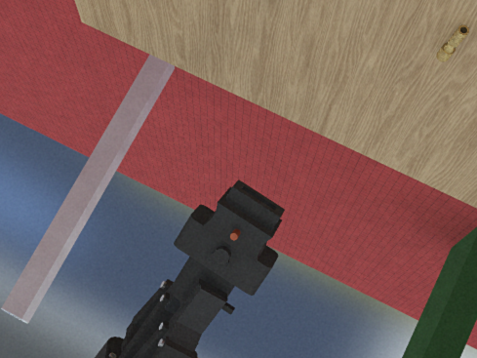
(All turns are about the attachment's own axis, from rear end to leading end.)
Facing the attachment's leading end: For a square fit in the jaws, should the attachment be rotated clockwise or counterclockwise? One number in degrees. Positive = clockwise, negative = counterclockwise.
-19

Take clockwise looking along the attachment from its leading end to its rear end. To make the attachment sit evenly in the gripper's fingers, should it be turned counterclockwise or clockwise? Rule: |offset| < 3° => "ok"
counterclockwise

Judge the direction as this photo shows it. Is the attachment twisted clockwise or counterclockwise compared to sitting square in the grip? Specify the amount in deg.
clockwise, 19°
